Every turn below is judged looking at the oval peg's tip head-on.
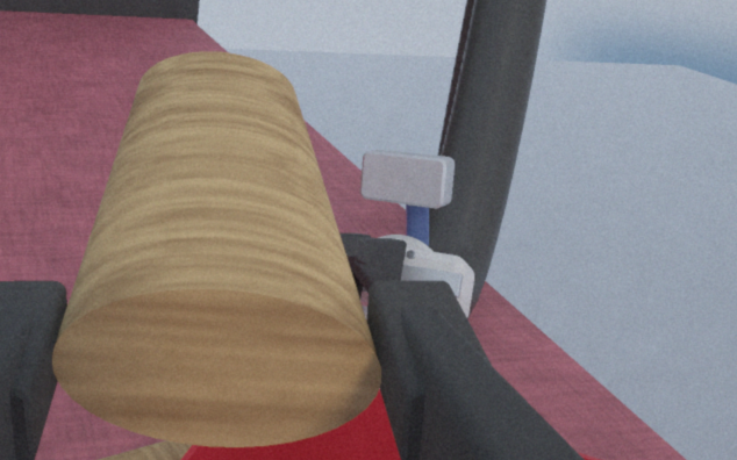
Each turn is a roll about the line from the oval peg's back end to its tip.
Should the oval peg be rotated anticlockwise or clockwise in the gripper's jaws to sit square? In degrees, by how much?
5 degrees clockwise

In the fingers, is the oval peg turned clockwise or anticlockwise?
anticlockwise
